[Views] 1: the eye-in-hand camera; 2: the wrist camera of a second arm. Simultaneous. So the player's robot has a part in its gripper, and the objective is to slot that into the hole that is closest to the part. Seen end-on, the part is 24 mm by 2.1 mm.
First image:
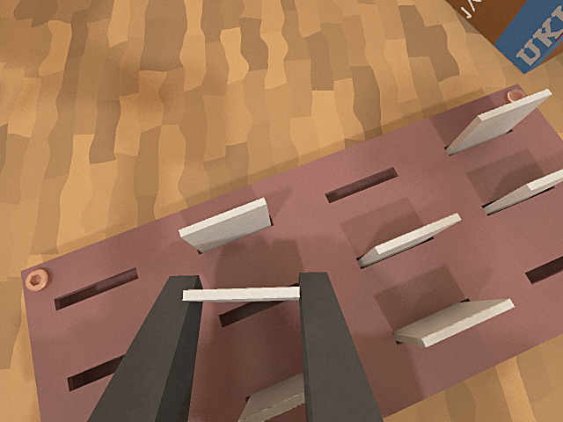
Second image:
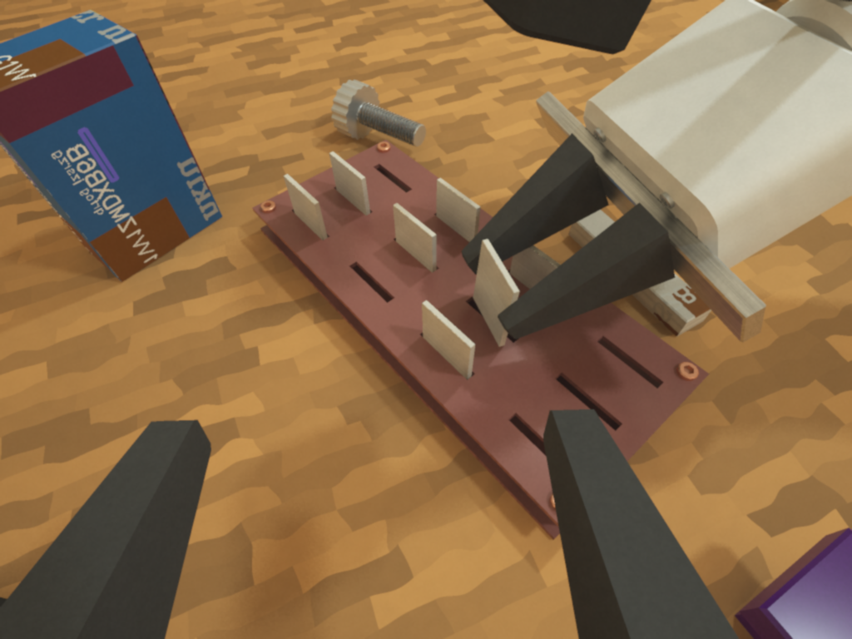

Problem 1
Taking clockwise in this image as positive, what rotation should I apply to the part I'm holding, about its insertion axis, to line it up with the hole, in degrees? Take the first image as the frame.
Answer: -20.5°

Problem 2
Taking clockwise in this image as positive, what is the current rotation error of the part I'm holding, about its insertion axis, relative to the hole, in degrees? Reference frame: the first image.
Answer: +20.5°

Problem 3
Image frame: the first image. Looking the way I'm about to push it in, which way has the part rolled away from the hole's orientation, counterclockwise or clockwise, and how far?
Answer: Clockwise, 20.5°.

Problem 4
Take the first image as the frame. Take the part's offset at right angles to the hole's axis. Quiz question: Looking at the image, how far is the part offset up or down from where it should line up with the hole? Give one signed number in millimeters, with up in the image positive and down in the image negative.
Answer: +2.0 mm

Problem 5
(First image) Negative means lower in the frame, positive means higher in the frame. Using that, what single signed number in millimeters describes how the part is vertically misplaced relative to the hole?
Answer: +2.0 mm

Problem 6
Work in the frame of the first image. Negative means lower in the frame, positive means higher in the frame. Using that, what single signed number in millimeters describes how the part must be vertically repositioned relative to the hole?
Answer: -2.0 mm

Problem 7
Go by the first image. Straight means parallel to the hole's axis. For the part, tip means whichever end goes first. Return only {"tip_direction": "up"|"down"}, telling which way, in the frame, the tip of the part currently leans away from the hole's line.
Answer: {"tip_direction": "up"}

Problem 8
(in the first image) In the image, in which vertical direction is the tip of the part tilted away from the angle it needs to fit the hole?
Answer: Up

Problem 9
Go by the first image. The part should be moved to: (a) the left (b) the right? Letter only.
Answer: b

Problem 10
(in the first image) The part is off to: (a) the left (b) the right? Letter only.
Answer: a
